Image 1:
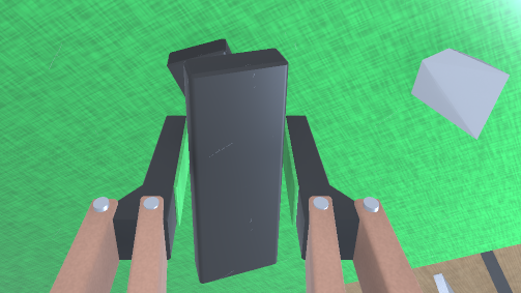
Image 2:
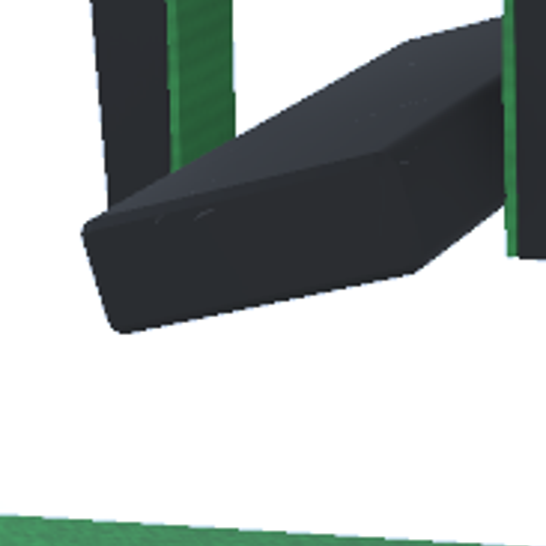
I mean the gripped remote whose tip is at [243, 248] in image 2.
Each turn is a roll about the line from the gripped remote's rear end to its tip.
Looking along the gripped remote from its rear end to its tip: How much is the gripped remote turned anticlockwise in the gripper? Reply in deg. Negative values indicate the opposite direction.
-16.4

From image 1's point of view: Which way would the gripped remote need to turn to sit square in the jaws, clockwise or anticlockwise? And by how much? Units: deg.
16.4° clockwise
